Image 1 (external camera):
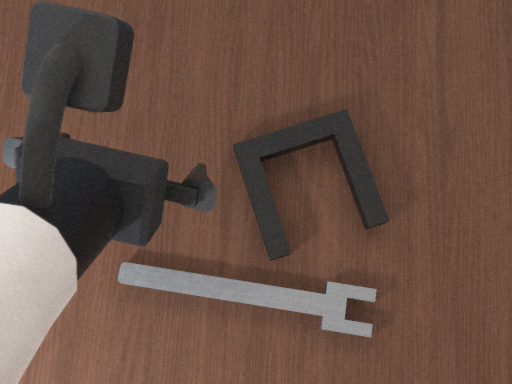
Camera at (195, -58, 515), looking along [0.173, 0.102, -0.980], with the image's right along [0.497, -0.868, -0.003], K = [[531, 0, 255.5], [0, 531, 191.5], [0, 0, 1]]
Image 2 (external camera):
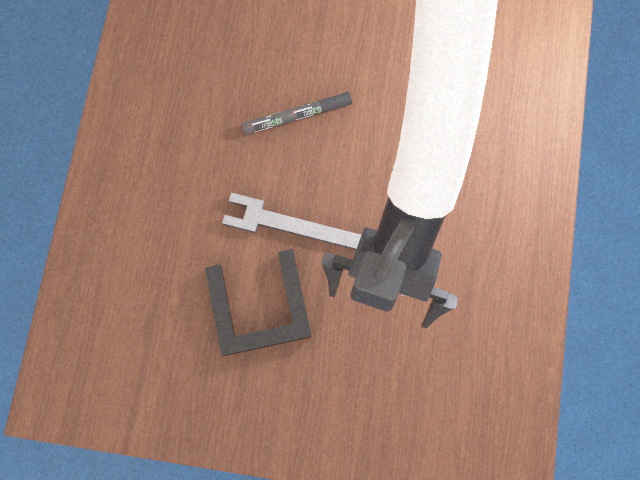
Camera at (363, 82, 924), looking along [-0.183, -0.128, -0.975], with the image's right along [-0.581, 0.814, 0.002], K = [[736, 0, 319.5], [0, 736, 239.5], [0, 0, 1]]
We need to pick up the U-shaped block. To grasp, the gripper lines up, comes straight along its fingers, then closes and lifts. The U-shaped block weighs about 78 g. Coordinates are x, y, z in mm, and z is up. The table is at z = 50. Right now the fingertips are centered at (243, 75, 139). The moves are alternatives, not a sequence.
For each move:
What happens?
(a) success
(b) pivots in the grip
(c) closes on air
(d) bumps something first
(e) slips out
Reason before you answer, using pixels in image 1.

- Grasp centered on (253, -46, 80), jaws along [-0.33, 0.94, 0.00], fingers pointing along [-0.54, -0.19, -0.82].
Open fingertips: (222, 221) and (338, 242)
Their height above the table: 30 mm
Way in: clear.
Between the pads: nothing. They close 14 mm short of it.
Answer: c

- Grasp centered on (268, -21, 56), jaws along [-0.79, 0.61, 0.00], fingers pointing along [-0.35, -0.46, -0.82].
Open fingertips: (210, 227) and (312, 185)
Their height above the table: 6 mm
Way in: clear.
The fingers overlap it by 15 mm from their tips.
Width at the pads: 19 mm
Once gripped, the pads press on it about 5° from head-on.
Weight: about 78 g
Center of mass: (304, 172)
The pads can hold that.
Answer: a

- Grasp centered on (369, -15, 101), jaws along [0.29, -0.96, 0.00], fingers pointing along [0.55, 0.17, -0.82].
Open fingertips: (259, 76) and (374, 101)
Their height above the table: 51 mm
Way in: clear.
Between the pads: nothing. They close 58 mm to the side of it.
Answer: c

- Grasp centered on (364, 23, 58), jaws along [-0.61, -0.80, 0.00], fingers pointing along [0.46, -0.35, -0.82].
Open fingertips: (252, 47) and (294, 139)
Their height above the table: 8 mm
Way in: a finger hits the U-shaped block at (287, 143).
Answer: d

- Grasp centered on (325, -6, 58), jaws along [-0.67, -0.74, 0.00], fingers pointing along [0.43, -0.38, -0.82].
Open fingertips: (261, 94) and (296, 193)
Their height above the table: 8 mm
Way in: clear.
The fingers overlap it by 13 mm from their tips.
Width at the pads: 17 mm
Once gripped, the pads press on it head-on.
Weight: about 78 g
Center of mass: (304, 172)
The pads can hold that.
Answer: a

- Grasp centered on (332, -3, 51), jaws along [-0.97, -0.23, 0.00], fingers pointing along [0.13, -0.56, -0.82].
Open fingertips: (264, 187) and (293, 89)
Their height above the table: 1 mm
Way in: a finger hits the U-shaped block at (249, 183).
Answer: d

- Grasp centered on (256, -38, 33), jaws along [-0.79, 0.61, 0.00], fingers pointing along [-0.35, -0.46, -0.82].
Open fingertips: (222, 251) and (320, 210)
Their height above the table: -17 mm
Way in: a finger hits the table at (319, 190).
Answer: d

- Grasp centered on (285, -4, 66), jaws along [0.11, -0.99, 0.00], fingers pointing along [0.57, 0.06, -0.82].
Open fingertips: (204, 156) and (306, 199)
Their height above the table: 16 mm
Way in: clear.
The fingers overlap it by 3 mm from their tips.
They meet a corner or a slope.
That's too steep for friction to hold.
Answer: e
